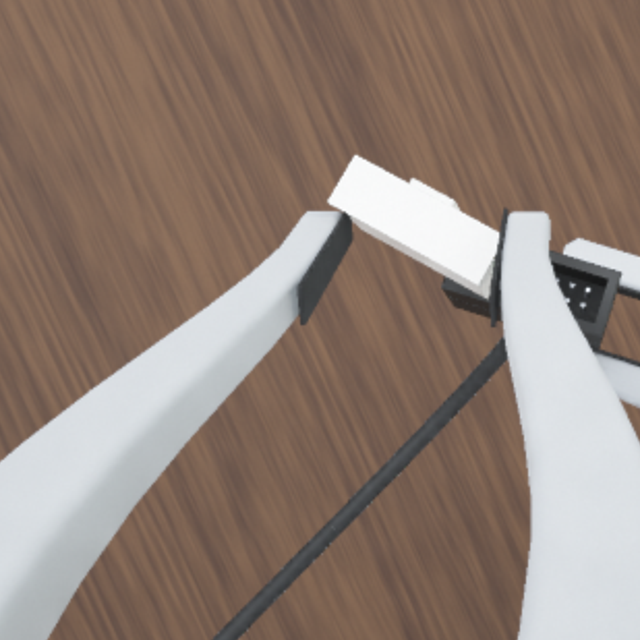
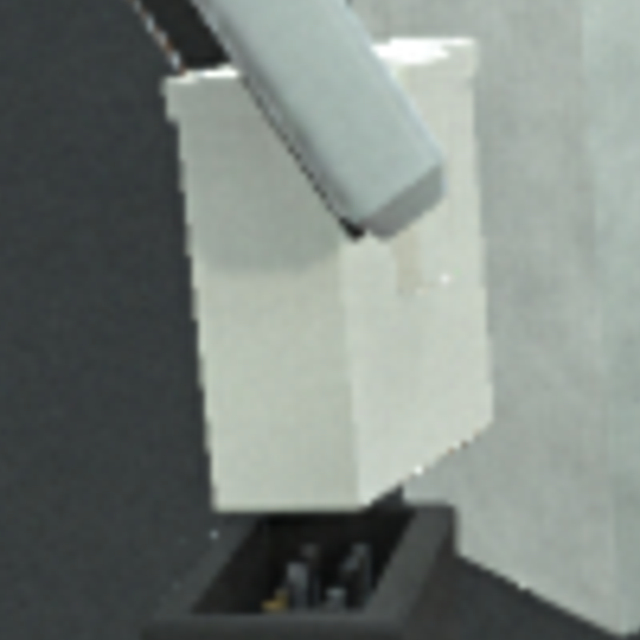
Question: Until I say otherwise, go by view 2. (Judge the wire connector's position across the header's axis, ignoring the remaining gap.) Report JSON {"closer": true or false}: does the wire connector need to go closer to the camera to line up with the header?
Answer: {"closer": true}

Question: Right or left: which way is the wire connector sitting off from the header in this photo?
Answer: right

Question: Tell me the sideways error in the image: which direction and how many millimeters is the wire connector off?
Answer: Right, 3 mm

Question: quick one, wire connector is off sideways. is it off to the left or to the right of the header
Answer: to the right

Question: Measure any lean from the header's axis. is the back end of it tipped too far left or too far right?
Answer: left

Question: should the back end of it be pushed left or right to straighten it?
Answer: right

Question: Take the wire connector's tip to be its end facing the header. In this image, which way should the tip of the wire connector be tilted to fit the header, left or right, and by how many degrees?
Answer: Left, 2.4 degrees
